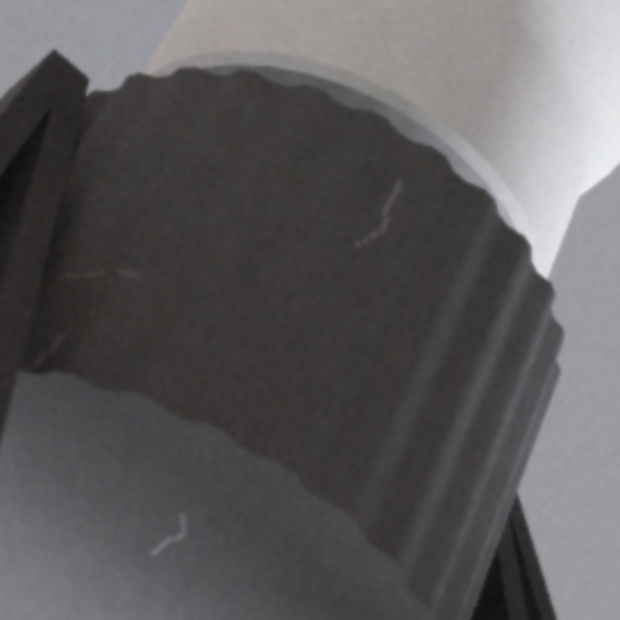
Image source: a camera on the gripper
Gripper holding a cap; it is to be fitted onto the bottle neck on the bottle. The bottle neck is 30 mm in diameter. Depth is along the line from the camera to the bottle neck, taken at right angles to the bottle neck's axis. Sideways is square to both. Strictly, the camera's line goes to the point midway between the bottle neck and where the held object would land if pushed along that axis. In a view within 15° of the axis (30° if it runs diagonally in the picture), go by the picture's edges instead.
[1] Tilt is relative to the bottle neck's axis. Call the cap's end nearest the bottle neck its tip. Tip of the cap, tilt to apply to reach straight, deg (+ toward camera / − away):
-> 2°
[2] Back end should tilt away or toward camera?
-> away
